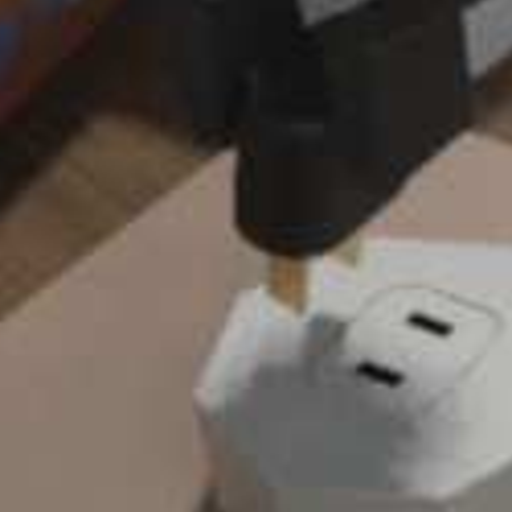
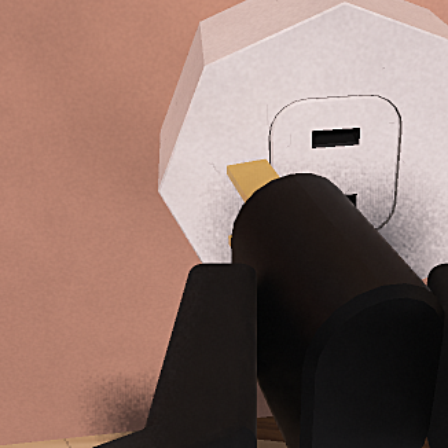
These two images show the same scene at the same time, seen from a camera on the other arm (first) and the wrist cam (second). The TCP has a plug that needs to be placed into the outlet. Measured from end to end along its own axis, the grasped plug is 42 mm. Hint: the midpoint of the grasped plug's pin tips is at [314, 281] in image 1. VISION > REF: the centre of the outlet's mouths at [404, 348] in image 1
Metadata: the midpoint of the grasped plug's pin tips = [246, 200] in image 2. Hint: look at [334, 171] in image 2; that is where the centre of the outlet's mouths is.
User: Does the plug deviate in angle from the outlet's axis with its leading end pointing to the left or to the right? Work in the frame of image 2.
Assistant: Left

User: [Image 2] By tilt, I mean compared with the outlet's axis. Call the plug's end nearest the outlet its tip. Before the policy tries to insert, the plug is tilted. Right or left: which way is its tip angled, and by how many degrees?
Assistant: Left, 13 degrees

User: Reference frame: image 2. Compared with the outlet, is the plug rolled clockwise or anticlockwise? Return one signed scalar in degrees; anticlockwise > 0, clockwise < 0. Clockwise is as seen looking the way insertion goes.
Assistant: -1

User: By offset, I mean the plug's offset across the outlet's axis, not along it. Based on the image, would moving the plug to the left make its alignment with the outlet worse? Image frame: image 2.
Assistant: Yes

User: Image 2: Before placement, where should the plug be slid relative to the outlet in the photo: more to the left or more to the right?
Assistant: It should be slid more to the right.
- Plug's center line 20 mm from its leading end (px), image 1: [323, 184]
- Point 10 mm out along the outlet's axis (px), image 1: [398, 297]
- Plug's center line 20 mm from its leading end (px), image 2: [294, 277]
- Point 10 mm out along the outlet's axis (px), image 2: [348, 203]
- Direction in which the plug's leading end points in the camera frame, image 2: [-0.34, -0.40, 0.85]
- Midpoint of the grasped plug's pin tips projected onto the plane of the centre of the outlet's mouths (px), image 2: [242, 178]
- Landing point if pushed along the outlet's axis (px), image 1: [319, 316]

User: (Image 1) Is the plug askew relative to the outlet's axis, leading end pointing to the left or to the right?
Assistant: Left
